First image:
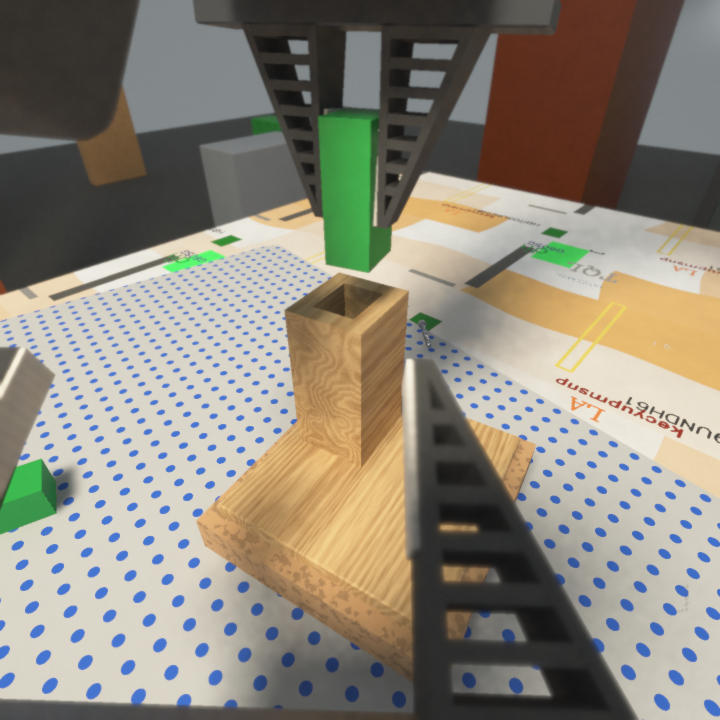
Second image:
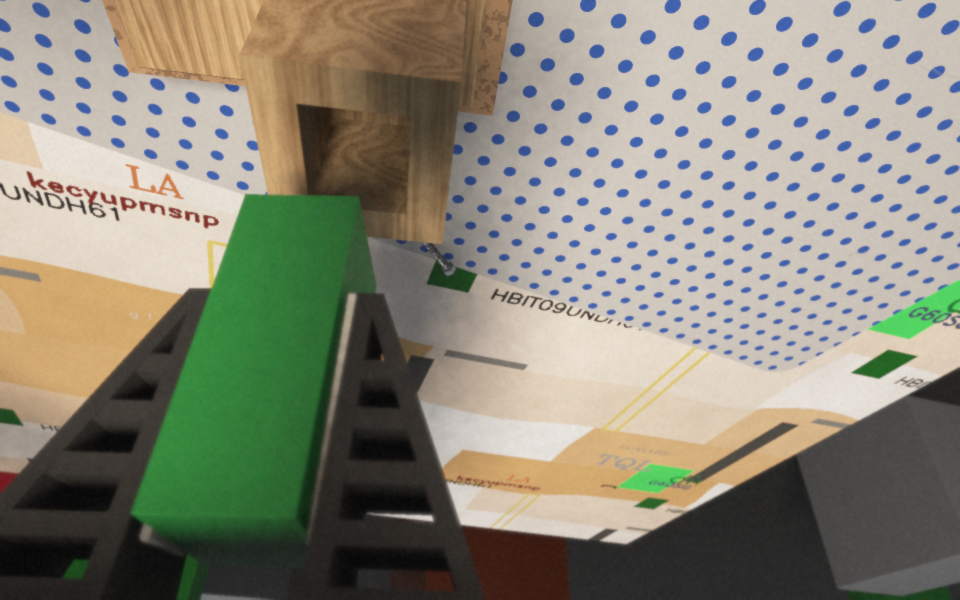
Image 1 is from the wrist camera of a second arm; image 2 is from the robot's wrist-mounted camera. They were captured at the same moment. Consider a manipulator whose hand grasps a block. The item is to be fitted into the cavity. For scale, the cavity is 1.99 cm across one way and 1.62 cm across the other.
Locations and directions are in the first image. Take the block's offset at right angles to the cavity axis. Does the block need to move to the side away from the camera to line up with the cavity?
Yes

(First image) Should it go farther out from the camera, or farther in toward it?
Farther out from the camera, 1 mm.

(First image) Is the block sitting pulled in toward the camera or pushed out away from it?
Pulled in toward the camera, 1 mm.

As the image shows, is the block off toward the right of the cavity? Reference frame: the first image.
Yes

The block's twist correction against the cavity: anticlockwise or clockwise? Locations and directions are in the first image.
The twist correction is clockwise.
